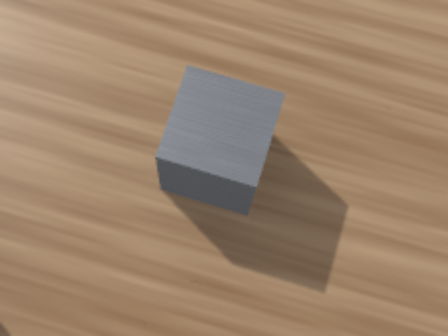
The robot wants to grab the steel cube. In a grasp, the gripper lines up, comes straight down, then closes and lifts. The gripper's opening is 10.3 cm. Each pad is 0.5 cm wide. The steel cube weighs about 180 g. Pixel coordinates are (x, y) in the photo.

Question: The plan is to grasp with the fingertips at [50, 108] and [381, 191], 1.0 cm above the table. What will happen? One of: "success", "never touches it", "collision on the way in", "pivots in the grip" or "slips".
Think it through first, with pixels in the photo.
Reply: Way in: clear.
The fingers overlap it by 1.8 cm from their tips.
Width at the pads: 2.8 cm
Once gripped, the pads press on it head-on.
Weight: about 180 g
Center of mass: [219, 144], 0.0 cm horizontally from the middle of where it's gripped
The pads can hold that.
Answer: success
